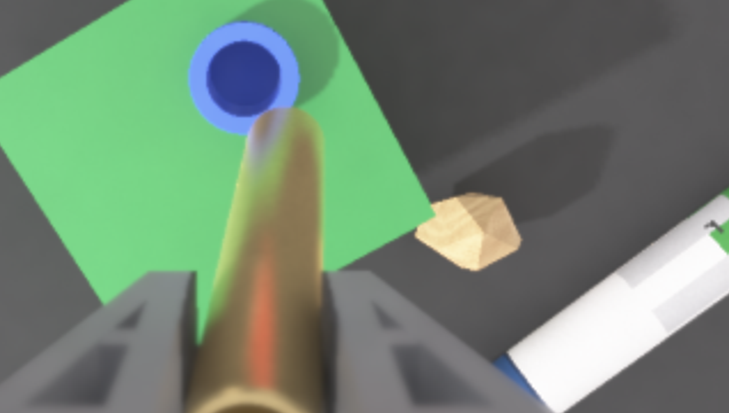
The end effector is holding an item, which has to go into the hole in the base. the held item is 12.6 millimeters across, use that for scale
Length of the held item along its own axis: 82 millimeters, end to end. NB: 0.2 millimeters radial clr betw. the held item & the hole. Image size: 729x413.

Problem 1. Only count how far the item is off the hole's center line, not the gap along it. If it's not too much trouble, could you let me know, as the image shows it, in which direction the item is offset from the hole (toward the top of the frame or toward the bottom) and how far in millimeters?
Toward the bottom of the frame, 9 mm
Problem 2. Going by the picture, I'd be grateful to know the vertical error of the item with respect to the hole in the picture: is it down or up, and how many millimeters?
Down, 9 mm
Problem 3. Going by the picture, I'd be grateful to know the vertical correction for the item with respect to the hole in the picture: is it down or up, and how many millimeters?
Up, 9 mm
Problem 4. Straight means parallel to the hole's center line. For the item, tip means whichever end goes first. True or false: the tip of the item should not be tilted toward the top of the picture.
True
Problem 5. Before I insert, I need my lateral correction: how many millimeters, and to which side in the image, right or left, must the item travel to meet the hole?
7 mm, left
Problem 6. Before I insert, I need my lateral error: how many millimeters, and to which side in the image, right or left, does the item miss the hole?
7 mm, right
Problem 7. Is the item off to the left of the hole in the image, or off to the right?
It's off to the right.
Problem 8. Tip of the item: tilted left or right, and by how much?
Right by 4°
